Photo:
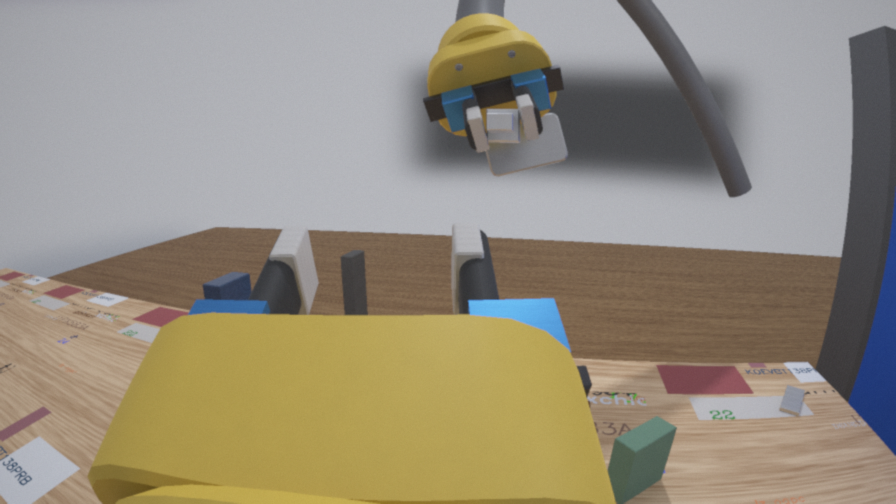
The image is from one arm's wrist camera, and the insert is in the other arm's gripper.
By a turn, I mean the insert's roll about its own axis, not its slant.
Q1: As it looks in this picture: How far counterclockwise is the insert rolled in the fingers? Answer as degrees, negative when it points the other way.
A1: -15
